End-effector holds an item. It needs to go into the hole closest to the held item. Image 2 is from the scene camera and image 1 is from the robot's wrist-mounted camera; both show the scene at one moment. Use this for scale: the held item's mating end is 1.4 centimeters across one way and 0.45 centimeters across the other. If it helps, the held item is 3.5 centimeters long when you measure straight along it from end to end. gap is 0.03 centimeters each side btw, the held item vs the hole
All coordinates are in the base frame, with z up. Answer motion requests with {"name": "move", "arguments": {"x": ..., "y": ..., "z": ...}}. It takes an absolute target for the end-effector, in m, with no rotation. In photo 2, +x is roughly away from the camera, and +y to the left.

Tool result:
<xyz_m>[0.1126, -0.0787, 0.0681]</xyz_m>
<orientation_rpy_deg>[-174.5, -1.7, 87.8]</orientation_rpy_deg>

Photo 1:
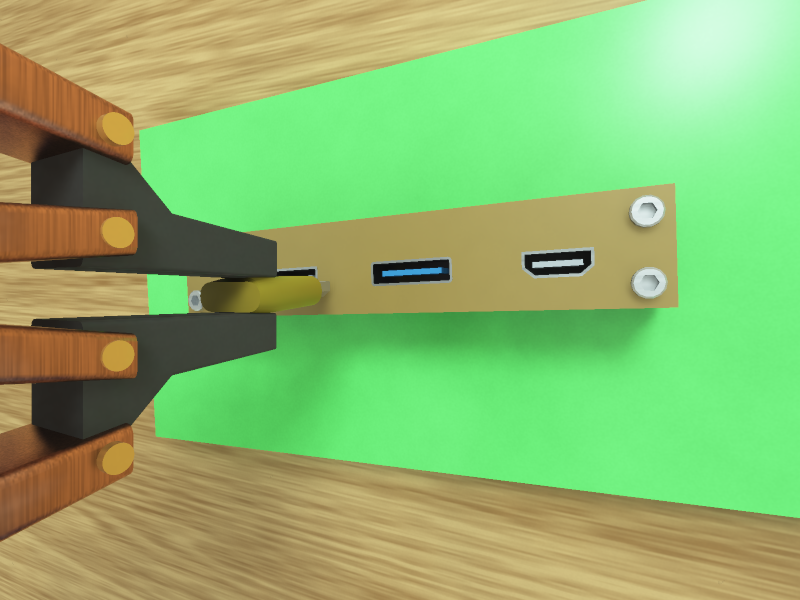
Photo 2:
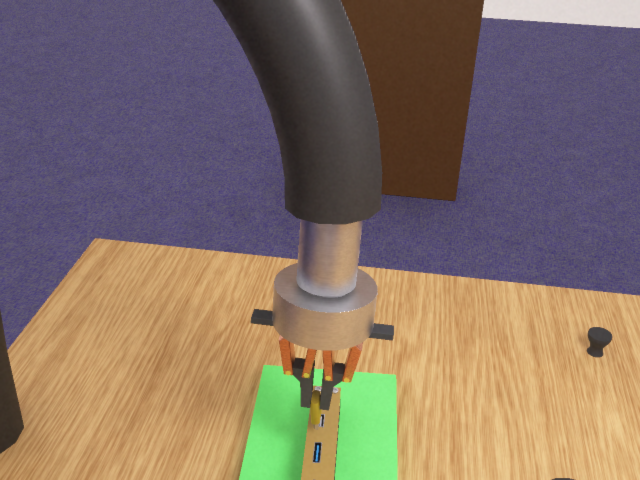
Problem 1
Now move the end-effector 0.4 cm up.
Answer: {"name": "move", "arguments": {"x": 0.1126, "y": -0.0787, "z": 0.0721}}

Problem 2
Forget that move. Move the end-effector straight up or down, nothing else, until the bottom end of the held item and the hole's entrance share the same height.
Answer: {"name": "move", "arguments": {"x": 0.1126, "y": -0.0787, "z": 0.0661}}

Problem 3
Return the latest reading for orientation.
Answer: [-174.5, -1.7, 87.8]
